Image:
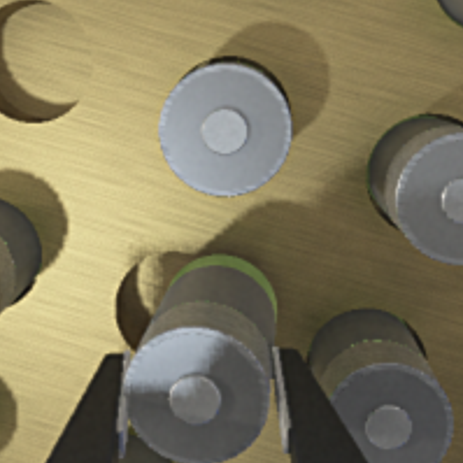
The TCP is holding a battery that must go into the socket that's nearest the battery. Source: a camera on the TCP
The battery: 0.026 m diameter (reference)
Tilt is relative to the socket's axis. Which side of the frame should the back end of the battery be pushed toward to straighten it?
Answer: Right
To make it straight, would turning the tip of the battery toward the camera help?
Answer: No
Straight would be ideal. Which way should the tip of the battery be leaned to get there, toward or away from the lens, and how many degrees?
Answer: Away from the lens, 2°
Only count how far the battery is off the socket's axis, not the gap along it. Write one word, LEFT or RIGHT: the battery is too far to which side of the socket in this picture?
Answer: RIGHT
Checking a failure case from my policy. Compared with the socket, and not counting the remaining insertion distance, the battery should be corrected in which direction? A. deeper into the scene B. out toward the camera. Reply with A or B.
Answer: A
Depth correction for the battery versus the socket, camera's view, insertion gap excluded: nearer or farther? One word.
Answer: farther
